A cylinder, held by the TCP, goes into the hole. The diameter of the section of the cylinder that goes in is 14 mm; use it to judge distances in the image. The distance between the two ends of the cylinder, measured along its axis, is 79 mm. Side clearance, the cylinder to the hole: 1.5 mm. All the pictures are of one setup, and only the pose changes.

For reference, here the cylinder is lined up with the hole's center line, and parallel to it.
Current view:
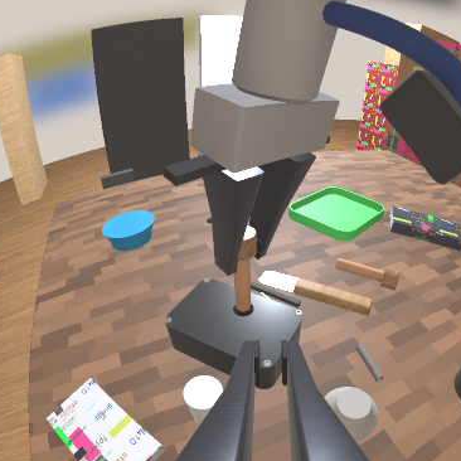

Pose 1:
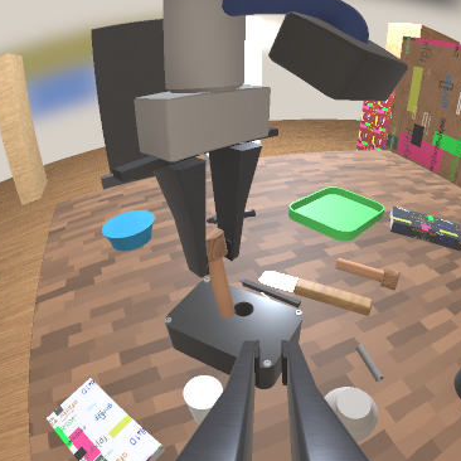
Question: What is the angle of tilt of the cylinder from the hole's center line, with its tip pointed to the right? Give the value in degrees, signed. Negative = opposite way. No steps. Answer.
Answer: +8
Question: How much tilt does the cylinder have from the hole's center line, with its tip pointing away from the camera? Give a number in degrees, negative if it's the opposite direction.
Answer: -9
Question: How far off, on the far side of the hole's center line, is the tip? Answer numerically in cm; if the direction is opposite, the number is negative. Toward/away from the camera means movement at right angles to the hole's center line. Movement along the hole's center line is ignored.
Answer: -0.58
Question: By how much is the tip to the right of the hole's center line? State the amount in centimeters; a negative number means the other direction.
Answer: -1.49
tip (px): (227, 313)

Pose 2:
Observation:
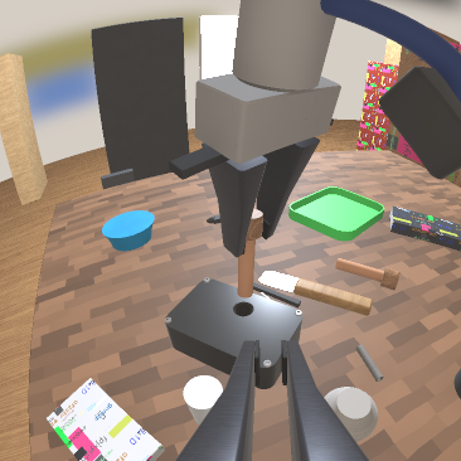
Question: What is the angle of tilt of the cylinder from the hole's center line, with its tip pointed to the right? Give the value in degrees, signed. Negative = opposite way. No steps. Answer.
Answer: -3
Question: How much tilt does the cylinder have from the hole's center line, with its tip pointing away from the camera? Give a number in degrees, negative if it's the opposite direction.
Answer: -6
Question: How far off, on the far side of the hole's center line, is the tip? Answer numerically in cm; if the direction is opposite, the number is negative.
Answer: +0.76
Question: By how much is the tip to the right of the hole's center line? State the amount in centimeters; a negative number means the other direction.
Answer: +0.22
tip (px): (245, 293)

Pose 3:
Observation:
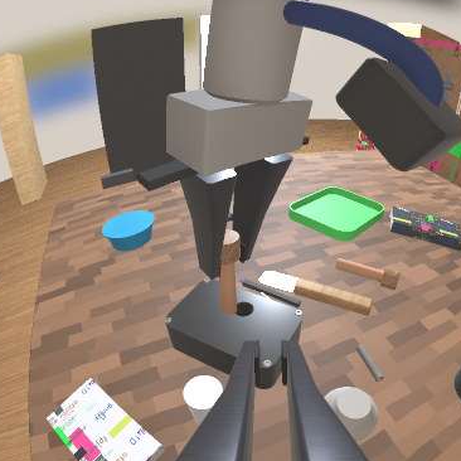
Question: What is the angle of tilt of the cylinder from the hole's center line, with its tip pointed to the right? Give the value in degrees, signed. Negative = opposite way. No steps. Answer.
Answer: 0
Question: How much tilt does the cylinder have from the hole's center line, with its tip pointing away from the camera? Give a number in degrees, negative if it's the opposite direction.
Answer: 0
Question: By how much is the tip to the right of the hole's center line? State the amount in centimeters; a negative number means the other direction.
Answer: -1.29
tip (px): (229, 309)

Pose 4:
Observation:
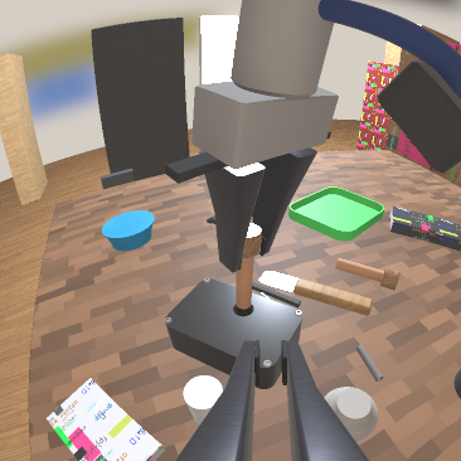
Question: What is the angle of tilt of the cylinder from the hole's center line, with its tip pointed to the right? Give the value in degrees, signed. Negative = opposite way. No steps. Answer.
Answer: -3
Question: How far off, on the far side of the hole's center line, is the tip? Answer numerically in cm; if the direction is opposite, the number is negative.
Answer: +0.18
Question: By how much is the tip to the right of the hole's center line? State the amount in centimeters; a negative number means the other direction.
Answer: +0.04
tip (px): (243, 303)

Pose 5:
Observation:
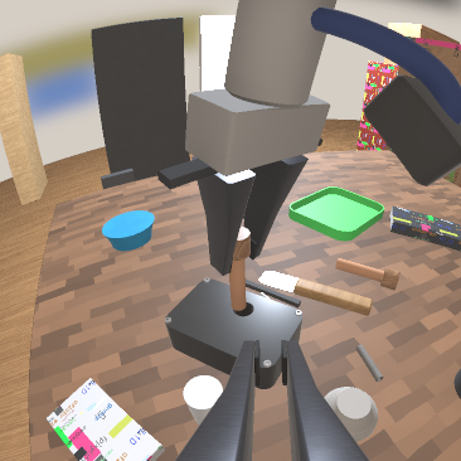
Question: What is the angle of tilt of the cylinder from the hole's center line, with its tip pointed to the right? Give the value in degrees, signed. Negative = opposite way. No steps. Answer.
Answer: 0
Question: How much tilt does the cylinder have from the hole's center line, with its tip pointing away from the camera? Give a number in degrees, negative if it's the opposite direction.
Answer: 0
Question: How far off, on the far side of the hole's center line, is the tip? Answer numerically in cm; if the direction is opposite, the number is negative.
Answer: +0.48
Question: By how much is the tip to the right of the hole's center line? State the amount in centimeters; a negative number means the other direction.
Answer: -0.43
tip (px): (238, 305)

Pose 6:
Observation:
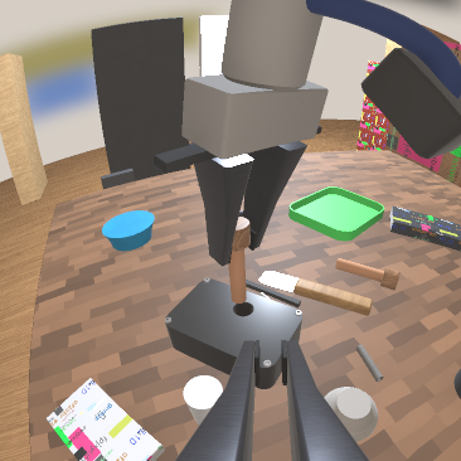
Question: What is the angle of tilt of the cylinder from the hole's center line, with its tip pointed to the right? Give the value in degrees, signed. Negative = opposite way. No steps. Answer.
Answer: +1
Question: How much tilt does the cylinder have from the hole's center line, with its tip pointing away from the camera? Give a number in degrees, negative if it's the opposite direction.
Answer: 0
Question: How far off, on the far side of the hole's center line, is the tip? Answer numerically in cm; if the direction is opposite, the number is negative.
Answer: +0.50
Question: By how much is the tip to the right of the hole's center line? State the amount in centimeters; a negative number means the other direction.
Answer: -0.37
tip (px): (239, 298)

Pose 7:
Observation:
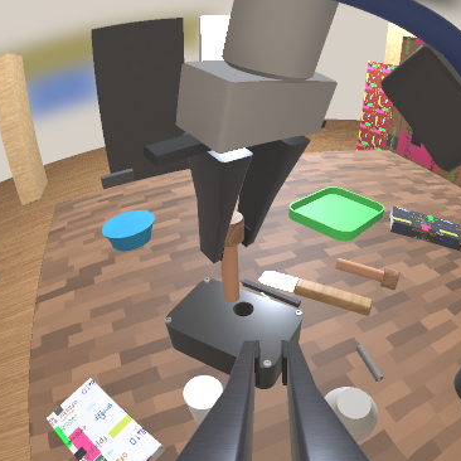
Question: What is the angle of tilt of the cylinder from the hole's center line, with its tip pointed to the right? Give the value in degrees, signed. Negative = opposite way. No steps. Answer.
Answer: 0
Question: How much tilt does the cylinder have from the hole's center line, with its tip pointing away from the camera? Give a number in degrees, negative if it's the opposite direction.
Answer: 0
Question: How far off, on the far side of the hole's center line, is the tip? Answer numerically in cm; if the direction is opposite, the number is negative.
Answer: -0.34
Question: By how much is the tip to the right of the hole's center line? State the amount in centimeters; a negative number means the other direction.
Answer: -0.99
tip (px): (231, 296)
